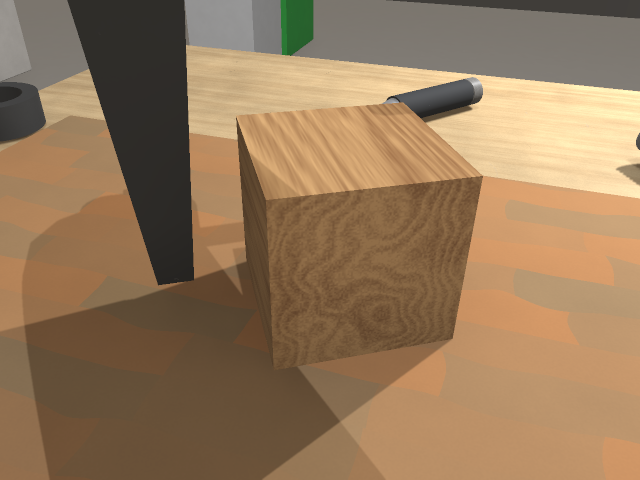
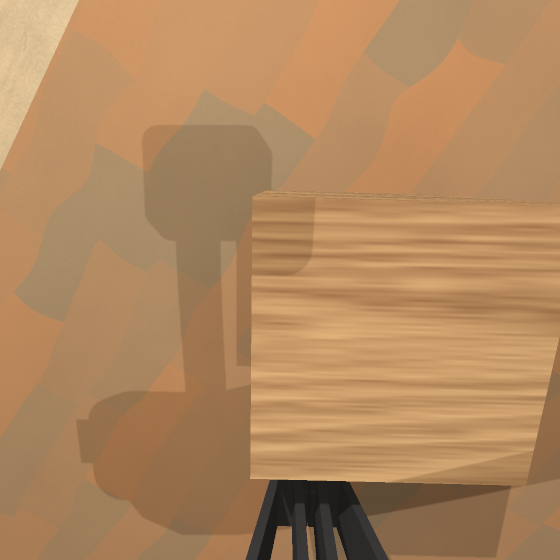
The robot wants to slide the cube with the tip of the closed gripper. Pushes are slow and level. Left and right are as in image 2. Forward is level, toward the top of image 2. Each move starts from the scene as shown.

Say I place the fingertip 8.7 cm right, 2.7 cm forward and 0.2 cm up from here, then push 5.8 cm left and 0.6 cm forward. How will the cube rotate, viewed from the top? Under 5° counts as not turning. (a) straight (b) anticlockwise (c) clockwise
c

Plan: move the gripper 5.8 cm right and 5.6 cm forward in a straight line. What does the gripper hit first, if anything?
The cube

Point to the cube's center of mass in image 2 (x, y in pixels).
(368, 307)

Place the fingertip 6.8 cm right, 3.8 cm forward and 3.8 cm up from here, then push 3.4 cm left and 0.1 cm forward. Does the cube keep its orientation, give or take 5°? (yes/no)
no

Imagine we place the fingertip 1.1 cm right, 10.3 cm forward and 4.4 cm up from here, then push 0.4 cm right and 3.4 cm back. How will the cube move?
It slides along with almost no turn.

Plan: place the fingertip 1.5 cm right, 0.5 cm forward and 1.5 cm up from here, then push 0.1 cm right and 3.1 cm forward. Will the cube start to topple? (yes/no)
no

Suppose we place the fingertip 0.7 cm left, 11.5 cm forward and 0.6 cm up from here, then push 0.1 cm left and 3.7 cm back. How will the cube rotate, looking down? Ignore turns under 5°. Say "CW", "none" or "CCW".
CCW

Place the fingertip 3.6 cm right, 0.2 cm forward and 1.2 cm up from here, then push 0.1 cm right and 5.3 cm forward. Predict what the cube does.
It slides, and turns counterclockwise by about 25° (seen from above).

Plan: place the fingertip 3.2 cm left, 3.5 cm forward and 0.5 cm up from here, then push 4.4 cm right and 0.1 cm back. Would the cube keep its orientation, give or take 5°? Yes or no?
No
